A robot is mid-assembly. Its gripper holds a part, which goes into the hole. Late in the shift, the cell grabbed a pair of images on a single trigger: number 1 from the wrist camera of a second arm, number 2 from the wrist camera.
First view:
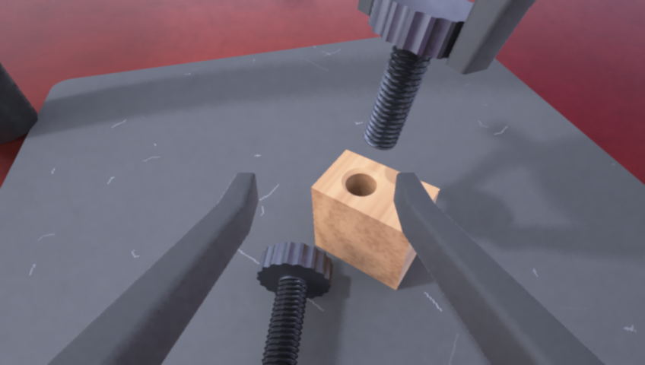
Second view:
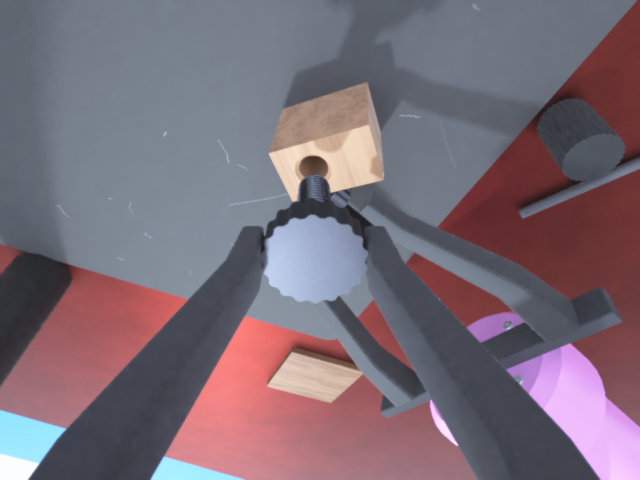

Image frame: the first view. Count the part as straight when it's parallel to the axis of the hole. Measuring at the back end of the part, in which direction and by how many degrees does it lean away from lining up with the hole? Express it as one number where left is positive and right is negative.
-11°

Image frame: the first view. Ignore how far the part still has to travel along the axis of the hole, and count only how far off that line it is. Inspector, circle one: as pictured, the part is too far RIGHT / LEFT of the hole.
Right

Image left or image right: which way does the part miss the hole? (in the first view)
Image right

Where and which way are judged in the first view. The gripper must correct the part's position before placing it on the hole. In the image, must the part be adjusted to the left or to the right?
To the left

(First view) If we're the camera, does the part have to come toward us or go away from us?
toward us

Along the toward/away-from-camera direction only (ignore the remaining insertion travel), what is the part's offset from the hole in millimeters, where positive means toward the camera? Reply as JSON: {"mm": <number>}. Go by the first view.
{"mm": -2.2}

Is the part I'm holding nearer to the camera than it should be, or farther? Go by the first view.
It's farther than it should be.

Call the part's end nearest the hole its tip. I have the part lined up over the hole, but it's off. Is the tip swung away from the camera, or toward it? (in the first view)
Toward the camera.

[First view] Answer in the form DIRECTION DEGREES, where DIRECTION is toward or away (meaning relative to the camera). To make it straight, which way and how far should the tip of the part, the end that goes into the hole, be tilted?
away 5
